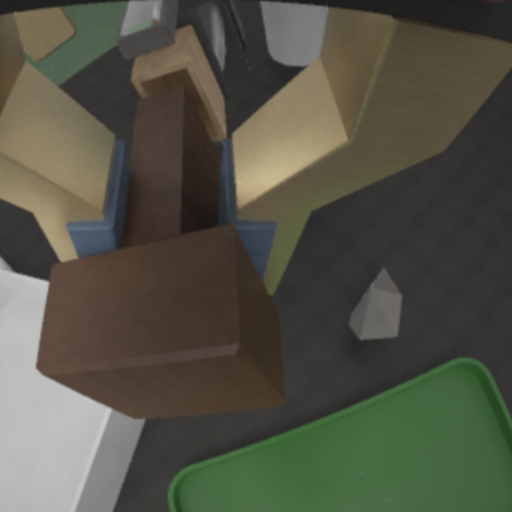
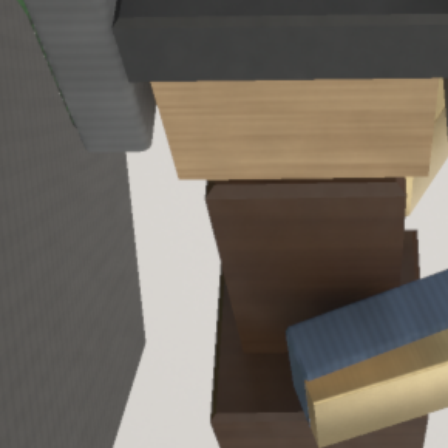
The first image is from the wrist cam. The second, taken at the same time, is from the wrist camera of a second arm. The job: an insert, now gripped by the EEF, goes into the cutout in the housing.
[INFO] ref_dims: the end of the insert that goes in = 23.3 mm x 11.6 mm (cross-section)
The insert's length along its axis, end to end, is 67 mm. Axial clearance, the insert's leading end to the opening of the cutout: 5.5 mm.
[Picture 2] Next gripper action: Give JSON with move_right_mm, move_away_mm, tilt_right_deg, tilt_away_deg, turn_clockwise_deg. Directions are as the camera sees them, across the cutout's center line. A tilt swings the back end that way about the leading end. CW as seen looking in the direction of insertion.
{"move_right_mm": 0.1, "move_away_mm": 0.2, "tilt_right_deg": 0, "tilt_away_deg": 0, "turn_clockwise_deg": 0}

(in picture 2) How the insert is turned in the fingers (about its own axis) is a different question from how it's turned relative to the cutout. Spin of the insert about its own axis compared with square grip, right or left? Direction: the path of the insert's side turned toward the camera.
Left
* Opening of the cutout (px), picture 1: [181, 110]
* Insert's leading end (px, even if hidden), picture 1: [180, 124]
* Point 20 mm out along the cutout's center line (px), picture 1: [179, 164]
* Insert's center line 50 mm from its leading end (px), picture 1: [174, 306]
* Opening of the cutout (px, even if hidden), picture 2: [304, 121]
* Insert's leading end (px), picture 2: [306, 150]
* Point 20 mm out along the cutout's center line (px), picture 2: [312, 212]
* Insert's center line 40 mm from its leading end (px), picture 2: [318, 300]
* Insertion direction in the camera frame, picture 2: [0.01, -0.54, -0.84]
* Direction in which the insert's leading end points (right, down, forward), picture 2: [0.01, -0.54, -0.84]
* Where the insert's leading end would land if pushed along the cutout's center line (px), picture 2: [303, 123]
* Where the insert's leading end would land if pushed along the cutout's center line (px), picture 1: [180, 110]
